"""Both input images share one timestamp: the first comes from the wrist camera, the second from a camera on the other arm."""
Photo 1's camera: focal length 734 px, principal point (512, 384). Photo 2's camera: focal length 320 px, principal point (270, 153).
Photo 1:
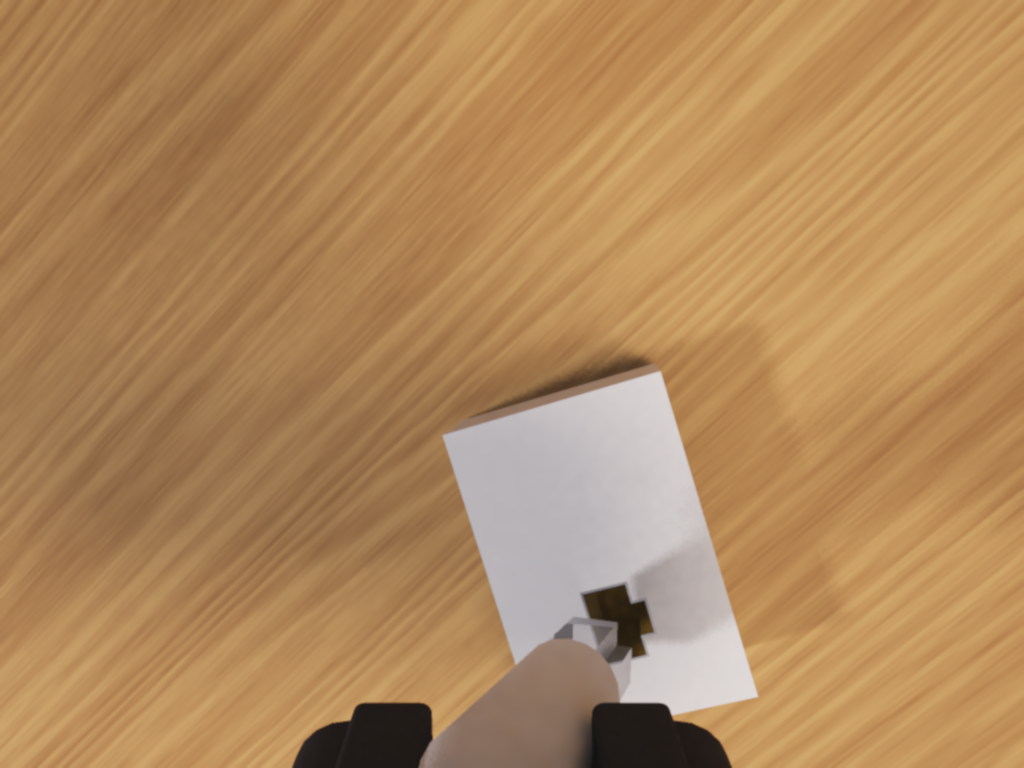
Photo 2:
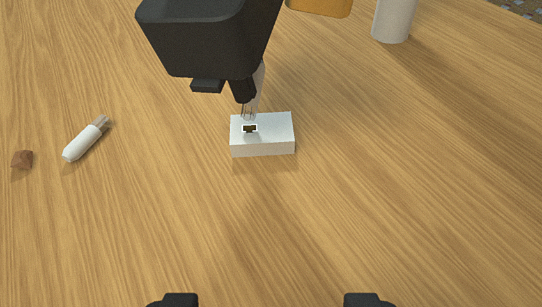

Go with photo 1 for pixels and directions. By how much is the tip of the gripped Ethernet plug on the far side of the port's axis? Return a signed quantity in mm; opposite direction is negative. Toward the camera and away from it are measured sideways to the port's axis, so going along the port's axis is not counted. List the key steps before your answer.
Photo 1: tip at (594, 658), port at (614, 624)
Photo 2: tip at (248, 117), port at (249, 127)
Let g be the gap along the axis, d the offset away from photo 1's camera, and s the offset to the right in photo 1
s ≈ -2.9 mm
In photo 1 it looks 5.0 mm out along the axis: 0.41 g + 0.91 d + 0.03 s = 5.0
In photo 2 it looks 8.9 mm out along the axis: 0.7 g + 0.27 d - 0.65 s = 8.9
Solving: g = 9.5 mm, d = 1.3 mm
Answer: 1.3

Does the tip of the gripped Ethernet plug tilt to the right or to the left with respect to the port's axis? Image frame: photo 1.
Right

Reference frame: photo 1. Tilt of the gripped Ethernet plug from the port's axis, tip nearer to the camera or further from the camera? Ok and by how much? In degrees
Further, 10°

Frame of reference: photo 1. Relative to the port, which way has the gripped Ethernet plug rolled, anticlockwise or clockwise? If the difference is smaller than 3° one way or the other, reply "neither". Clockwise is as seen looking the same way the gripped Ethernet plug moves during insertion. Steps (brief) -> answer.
Across its tip, its midline runs from (565, 654) to (623, 663)
Matched to the port, that would run from (566, 664) to (622, 653)
So it's rolled about 18° clockwise
Answer: Clockwise
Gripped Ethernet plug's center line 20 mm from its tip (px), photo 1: (558, 705)
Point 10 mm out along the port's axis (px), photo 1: (614, 653)
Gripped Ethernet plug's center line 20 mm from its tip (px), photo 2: (251, 96)
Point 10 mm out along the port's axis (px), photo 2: (248, 119)
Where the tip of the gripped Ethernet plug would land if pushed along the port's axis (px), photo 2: (249, 125)
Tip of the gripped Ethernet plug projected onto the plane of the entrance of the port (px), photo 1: (595, 631)

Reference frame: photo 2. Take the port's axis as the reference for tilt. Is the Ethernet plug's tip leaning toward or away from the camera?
It's leaning toward the camera.

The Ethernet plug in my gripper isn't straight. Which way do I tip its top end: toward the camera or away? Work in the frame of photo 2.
Toward the camera.

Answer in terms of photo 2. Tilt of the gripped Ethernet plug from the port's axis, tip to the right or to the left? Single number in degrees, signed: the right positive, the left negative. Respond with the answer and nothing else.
-13

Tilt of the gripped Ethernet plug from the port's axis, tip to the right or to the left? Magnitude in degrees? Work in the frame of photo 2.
Left, 13°
